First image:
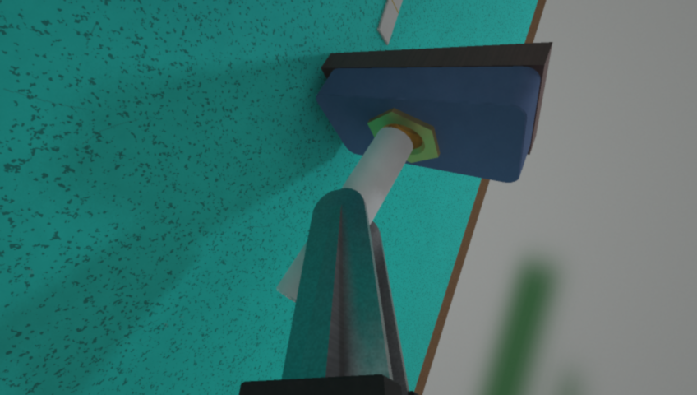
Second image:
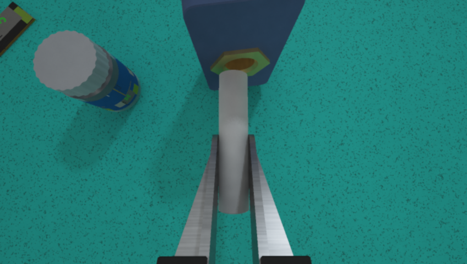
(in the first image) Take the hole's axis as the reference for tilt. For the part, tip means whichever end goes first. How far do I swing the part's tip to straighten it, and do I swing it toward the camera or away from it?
6°, toward the camera
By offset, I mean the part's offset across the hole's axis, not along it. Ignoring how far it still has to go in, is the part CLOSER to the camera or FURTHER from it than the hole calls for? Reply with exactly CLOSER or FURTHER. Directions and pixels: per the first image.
CLOSER
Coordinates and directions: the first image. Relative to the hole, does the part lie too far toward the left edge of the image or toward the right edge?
It lies too far toward the left edge.
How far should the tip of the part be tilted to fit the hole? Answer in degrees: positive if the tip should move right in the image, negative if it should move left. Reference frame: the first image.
-3°
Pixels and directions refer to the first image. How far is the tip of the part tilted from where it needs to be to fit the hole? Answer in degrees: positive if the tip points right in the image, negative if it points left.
+3°
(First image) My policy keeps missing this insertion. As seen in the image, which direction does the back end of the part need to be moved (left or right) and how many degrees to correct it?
Right, 3 degrees
